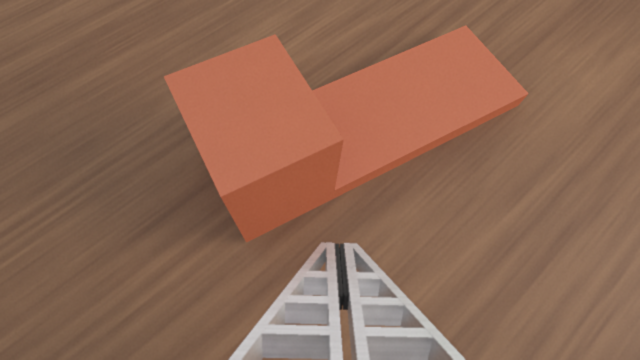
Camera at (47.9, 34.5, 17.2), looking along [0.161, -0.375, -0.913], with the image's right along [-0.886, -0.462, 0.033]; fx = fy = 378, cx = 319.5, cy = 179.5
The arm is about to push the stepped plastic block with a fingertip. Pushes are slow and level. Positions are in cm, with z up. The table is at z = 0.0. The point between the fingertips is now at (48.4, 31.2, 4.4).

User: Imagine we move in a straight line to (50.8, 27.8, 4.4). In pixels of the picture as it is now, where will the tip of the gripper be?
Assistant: (322, 144)

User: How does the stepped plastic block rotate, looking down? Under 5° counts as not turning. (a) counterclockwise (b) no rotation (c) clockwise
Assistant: b
